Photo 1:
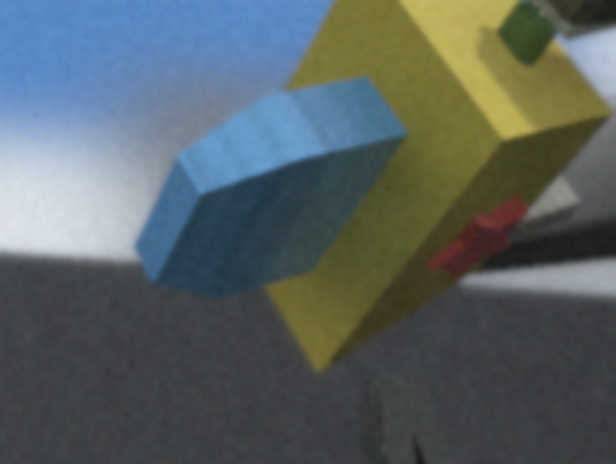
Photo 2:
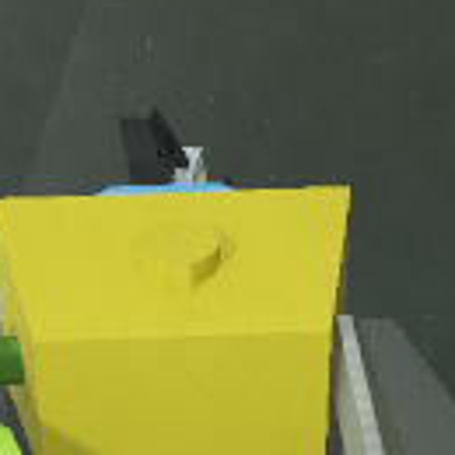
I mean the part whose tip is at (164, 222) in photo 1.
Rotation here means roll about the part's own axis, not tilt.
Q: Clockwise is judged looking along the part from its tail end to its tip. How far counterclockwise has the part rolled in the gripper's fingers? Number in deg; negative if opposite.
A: 0
